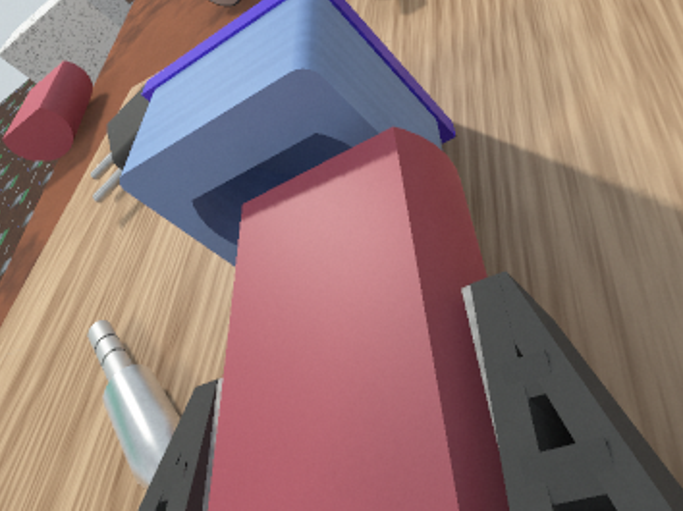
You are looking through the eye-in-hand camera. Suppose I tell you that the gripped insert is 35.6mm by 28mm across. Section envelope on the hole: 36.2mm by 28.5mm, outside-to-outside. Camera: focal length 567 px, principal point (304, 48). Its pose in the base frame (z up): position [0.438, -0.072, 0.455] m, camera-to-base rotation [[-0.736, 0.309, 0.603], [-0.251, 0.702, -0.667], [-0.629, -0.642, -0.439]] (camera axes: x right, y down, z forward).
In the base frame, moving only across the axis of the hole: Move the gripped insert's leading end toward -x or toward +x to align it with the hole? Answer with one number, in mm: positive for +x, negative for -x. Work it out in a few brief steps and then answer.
Move to the right ≈ -10.8 mm, along [-0.74, -0.21, -0.64]
Move away from the viewer ≈ 9.0 mm, along [0.61, 0.17, -0.77]
x: -10.8 × -0.74 + 9.0 × 0.61 = 13.5 mm
Answer: 13.5
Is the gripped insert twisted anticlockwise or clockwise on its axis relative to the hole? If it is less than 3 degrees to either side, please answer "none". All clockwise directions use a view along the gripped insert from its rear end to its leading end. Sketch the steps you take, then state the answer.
Across its leading end, its midline runs from (267, 240) to (446, 155)
Matched to the hole, that would run from (269, 242) to (445, 154)
So it's rolled about 1° clockwise
Answer: none
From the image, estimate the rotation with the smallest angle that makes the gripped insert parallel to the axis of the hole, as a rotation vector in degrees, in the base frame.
[1, 0, -2]
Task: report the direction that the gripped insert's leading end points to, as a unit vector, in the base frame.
[0.30, -0.95, 0.03]
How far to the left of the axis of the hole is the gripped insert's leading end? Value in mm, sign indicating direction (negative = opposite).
-10.8
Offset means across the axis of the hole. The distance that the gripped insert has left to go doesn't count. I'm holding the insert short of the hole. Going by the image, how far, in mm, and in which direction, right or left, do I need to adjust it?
10.8 mm, left
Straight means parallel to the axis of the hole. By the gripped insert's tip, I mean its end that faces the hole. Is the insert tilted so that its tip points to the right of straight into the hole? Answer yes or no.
no
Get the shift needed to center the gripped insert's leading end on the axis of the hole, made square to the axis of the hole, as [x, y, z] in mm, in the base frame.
[13.6, 3.8, -0.1]
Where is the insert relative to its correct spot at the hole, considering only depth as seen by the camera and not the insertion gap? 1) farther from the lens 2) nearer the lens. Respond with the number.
2
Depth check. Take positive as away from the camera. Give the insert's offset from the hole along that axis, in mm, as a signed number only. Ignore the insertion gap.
-9.0
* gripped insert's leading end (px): (350, 201)
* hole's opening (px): (288, 199)
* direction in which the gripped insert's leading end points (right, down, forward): [0.00, -0.59, 0.80]
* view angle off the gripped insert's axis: 52 degrees
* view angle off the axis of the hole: 52 degrees
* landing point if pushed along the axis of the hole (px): (350, 168)
